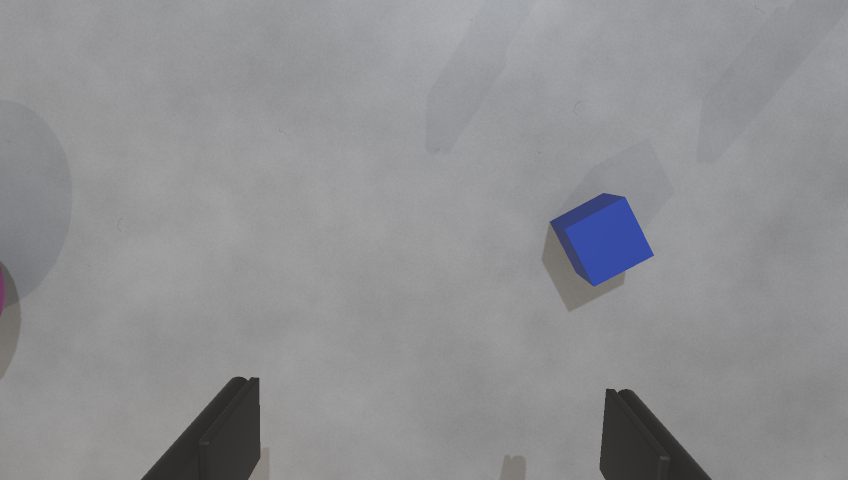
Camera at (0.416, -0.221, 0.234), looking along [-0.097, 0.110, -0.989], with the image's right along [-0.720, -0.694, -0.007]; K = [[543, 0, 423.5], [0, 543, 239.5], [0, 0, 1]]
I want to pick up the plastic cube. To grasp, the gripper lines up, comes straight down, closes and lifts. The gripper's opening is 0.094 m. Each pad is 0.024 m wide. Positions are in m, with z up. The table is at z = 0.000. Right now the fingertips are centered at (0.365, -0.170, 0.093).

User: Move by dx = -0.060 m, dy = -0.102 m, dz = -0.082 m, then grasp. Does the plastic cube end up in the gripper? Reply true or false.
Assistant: false
